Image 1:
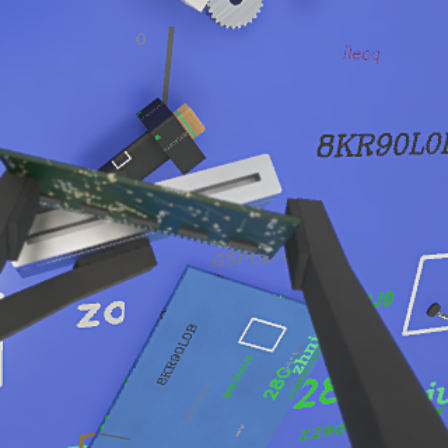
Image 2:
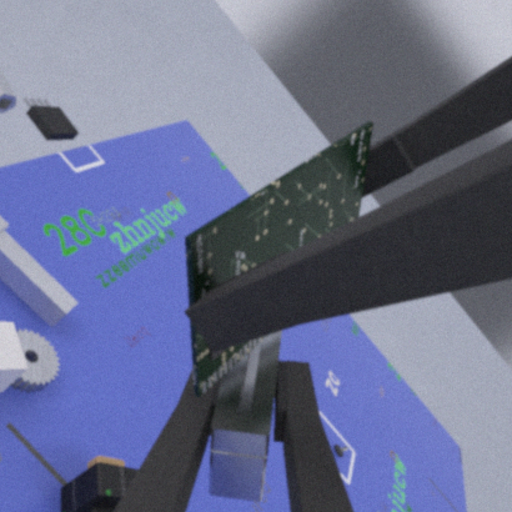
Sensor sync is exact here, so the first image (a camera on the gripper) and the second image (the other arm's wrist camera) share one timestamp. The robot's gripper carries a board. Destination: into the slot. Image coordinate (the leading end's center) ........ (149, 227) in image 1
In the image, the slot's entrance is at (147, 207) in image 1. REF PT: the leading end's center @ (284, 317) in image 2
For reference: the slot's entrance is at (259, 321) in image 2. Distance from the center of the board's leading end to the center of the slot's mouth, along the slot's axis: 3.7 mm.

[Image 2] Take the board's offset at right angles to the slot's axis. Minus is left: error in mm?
6.9 mm
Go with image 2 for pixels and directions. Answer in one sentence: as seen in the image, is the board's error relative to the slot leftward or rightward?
Its error is rightward.
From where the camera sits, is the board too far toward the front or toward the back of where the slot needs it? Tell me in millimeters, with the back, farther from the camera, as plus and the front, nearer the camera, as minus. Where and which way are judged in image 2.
-2.0 mm
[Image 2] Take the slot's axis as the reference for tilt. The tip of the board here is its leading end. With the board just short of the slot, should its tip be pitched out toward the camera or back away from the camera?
Out toward the camera
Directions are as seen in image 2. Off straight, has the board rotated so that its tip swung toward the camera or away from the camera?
Away from the camera
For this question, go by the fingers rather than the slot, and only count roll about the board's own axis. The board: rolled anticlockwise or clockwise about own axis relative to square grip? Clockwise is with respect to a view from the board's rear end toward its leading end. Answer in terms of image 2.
clockwise
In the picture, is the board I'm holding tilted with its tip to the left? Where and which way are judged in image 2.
No
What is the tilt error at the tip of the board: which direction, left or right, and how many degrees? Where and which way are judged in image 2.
Right, 2°
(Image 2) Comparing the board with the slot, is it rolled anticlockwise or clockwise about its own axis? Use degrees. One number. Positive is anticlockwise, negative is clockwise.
-31
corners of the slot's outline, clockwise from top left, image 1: (25, 235), (257, 172), (260, 181), (28, 245)
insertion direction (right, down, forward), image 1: [-0.10, 0.37, 0.92]
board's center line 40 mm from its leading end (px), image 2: (293, 189)
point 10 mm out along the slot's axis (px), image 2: (262, 292)
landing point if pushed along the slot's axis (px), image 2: (283, 328)
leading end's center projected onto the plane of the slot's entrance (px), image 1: (148, 230)
